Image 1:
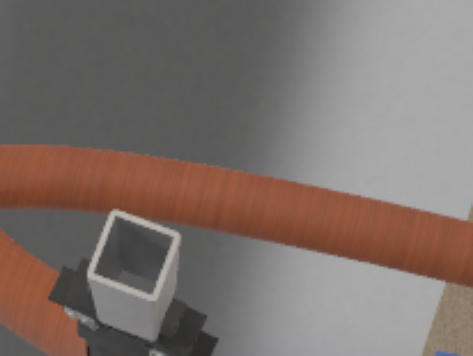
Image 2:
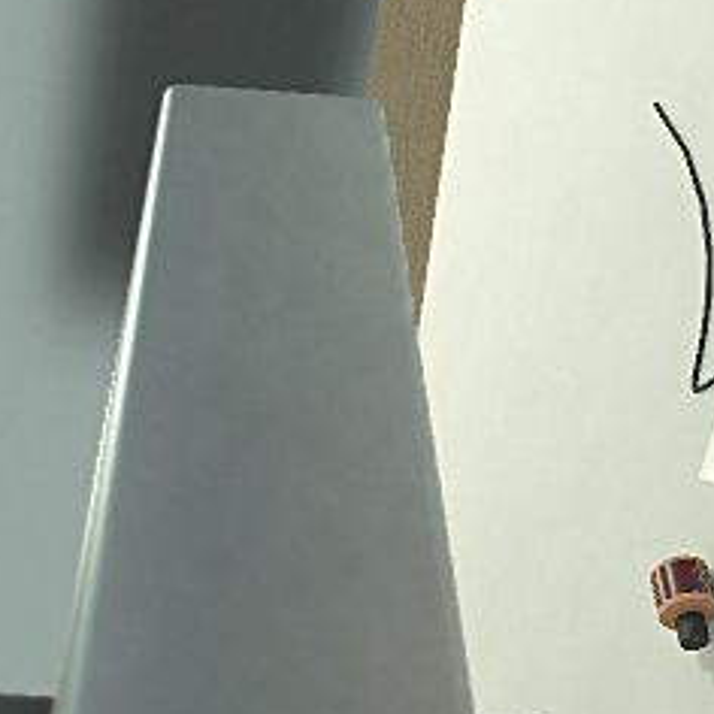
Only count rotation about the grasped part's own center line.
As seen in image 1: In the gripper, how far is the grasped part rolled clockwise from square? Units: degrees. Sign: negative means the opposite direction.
-5
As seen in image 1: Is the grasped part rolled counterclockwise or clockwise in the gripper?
counterclockwise
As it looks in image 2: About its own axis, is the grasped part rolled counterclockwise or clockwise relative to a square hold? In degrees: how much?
5 deg clockwise
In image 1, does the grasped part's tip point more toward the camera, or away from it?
toward
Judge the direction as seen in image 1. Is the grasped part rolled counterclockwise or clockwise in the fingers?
counterclockwise
